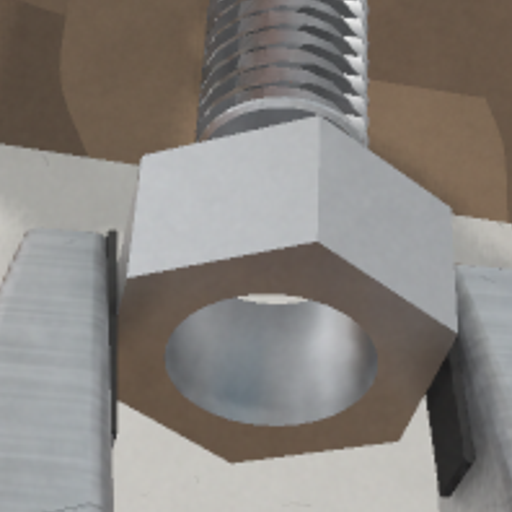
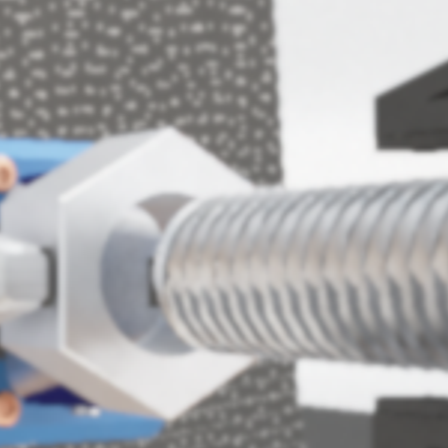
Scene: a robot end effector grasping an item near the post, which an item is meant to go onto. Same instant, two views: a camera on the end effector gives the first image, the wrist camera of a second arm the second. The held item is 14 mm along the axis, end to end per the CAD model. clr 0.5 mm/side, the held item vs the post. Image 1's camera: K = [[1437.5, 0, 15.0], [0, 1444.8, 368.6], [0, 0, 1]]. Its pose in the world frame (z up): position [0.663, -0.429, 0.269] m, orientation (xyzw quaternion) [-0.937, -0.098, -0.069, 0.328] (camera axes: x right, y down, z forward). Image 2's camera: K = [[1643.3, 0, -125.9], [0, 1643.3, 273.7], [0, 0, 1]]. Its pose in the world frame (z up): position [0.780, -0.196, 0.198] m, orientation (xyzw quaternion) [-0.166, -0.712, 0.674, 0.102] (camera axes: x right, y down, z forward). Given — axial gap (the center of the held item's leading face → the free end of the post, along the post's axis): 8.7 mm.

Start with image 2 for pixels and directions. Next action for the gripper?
It's lined up and straight, so push it straight on.
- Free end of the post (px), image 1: (279, 168)
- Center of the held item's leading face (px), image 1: (275, 239)
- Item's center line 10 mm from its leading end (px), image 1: (271, 329)
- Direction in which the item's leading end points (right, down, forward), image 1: [0.14, -0.79, 0.60]
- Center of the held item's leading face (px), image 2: (172, 274)
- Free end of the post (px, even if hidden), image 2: (220, 274)
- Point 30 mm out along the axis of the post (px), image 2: (70, 274)
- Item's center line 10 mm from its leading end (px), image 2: (121, 274)
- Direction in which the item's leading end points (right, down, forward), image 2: [0.38, 0.00, -0.93]
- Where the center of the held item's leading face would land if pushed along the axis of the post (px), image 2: (220, 274)
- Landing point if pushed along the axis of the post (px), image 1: (278, 168)
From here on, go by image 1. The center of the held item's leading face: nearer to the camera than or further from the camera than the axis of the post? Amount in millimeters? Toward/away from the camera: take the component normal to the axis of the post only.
0.0 mm
